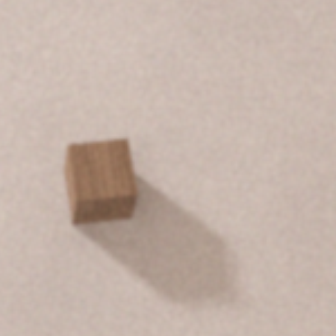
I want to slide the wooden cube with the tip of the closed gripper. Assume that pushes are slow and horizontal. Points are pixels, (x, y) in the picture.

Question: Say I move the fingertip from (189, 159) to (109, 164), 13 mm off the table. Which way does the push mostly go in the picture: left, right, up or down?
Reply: left

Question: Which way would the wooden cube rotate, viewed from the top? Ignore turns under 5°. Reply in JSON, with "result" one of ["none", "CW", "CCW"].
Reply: {"result": "CCW"}
